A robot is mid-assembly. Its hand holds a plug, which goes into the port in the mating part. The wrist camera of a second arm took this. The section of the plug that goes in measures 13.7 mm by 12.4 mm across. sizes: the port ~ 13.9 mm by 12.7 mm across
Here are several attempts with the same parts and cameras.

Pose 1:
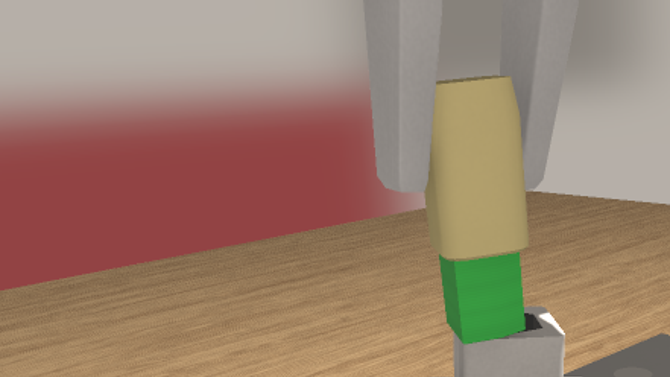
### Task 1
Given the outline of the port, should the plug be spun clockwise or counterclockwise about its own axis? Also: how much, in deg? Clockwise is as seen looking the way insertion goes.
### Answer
Clockwise, 7.0 degrees
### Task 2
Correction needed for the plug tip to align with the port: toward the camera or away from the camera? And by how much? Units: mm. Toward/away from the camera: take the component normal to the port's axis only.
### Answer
Away, 7 mm
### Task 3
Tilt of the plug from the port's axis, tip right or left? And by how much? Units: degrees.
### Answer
Right, 5.3 degrees
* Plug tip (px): (486, 328)
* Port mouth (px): (506, 322)
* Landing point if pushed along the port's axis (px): (486, 332)

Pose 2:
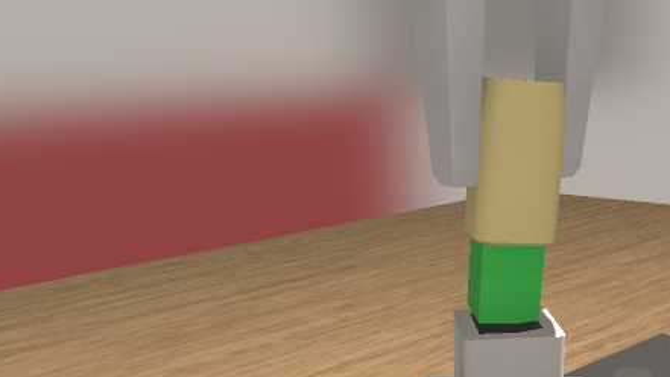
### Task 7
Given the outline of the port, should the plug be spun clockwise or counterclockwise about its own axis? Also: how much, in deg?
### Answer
Clockwise, 2.4 degrees
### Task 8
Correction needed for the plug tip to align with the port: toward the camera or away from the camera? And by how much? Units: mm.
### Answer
Toward, 4 mm
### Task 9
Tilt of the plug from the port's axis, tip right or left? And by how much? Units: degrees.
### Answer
Left, 3.4 degrees
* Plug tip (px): (502, 314)
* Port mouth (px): (506, 322)
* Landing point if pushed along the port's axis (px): (502, 316)

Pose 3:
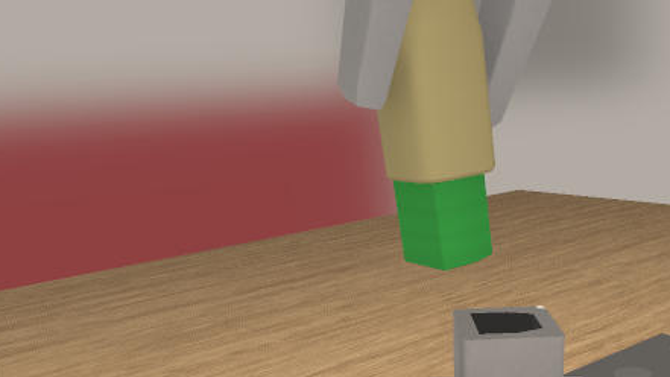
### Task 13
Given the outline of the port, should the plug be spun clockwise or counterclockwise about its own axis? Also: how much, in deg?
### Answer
Clockwise, 28.6 degrees
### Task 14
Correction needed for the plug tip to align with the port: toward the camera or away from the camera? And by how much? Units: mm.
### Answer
Away, 1 mm
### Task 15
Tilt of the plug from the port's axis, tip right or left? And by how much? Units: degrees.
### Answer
Right, 6.1 degrees
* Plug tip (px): (451, 258)
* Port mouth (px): (506, 322)
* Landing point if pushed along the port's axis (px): (452, 324)

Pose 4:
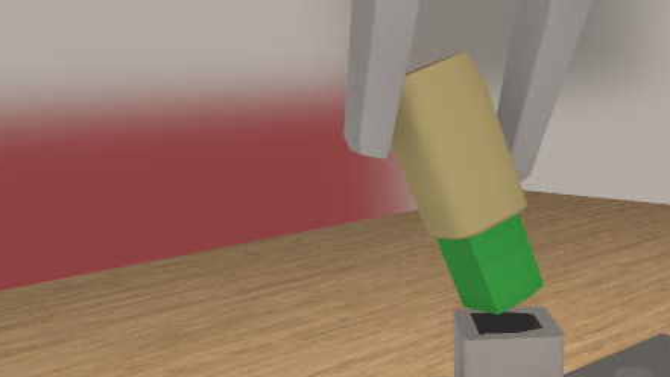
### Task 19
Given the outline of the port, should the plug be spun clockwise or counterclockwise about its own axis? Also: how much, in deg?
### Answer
Clockwise, 23.0 degrees
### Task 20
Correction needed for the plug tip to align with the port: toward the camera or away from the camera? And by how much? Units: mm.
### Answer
0 mm
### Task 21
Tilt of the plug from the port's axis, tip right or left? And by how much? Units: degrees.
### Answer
Right, 20.3 degrees
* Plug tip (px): (506, 297)
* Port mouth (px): (506, 322)
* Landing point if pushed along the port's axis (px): (505, 322)

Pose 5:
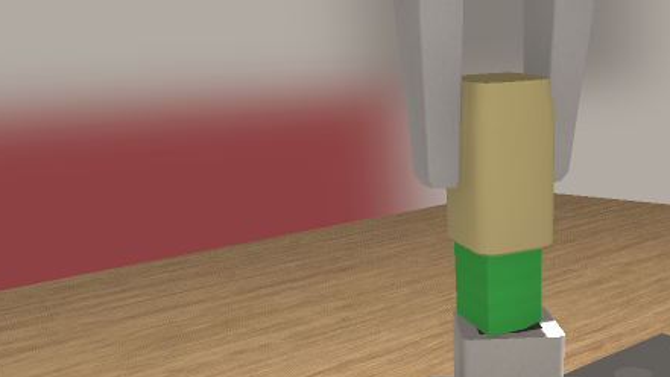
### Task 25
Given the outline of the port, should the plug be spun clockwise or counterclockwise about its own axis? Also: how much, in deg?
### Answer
Clockwise, 19.1 degrees
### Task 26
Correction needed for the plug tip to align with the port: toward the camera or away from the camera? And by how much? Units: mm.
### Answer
Away, 2 mm
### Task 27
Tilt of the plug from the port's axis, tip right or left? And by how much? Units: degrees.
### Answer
Right, 1.3 degrees
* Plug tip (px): (501, 319)
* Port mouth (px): (506, 322)
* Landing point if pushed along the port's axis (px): (501, 324)

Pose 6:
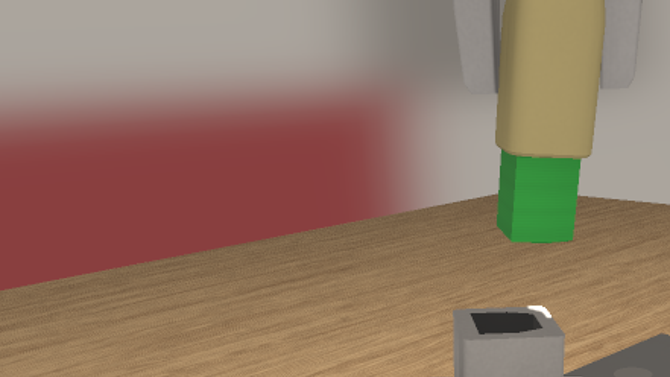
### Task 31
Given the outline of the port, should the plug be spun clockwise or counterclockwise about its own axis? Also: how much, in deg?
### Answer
Clockwise, 2.6 degrees
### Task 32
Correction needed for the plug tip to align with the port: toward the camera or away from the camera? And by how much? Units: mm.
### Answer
Toward, 3 mm
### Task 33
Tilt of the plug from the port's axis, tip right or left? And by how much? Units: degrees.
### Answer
Left, 3.3 degrees
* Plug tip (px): (534, 235)
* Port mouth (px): (506, 322)
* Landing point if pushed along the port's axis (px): (532, 317)

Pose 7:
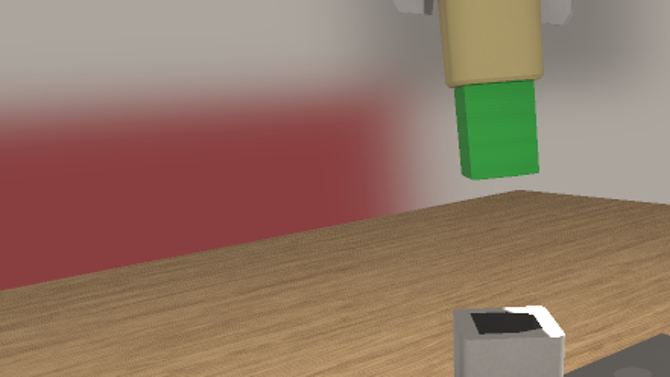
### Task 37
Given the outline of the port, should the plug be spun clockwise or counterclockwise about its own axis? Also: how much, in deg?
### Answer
Clockwise, 1.3 degrees
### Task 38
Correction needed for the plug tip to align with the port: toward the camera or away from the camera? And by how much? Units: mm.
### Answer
Away, 2 mm
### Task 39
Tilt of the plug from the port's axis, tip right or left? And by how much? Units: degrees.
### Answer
Right, 4.9 degrees
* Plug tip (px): (500, 174)
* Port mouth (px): (506, 322)
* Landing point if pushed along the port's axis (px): (499, 324)

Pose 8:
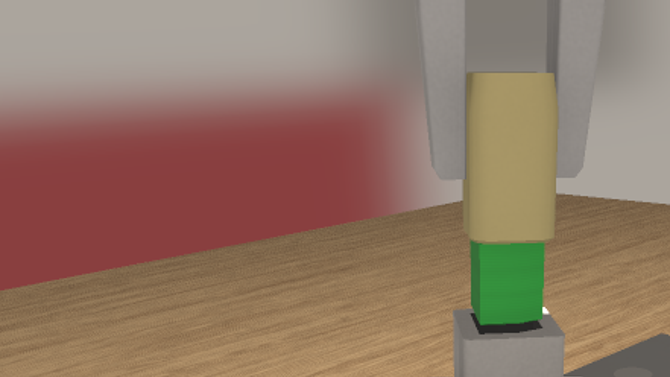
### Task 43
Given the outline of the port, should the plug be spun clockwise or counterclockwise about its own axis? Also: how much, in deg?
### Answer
0.0 degrees
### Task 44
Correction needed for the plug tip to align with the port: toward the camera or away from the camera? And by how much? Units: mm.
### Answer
0 mm
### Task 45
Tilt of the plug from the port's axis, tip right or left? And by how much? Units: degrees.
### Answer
0.0 degrees
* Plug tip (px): (506, 314)
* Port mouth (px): (506, 322)
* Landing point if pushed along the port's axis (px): (506, 322)
